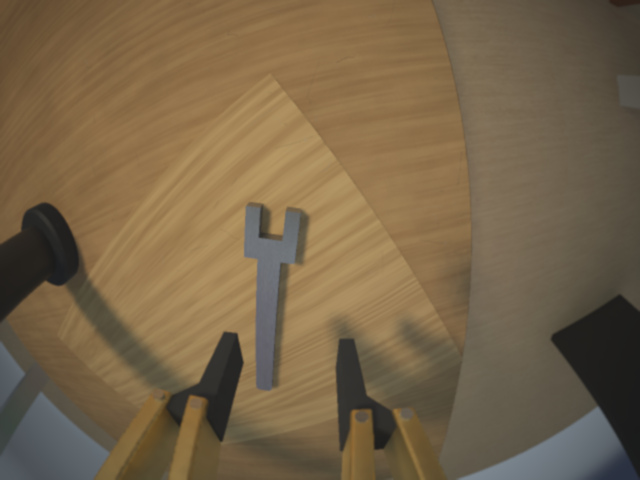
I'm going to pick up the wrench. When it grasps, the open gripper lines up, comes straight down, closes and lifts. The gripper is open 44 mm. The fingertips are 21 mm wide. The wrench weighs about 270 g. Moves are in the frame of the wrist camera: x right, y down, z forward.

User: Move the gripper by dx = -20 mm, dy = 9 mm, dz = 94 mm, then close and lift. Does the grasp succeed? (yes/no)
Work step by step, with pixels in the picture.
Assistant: Open fingertips: [249, 313] and [304, 316]
Their height above the table: 6 mm
Way in: clear.
The fingers overlap it by 3 mm from their tips.
Width at the pads: 16 mm
Once gripped, the pads press on it head-on.
Weight: about 270 g
Center of mass: [266, 312], 0 mm horizontally from the middle of where it's gripped
The pads can hold that.
Answer: yes

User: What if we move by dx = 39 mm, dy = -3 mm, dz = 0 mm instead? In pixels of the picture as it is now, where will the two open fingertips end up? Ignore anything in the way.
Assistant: [326, 344] and [420, 342]
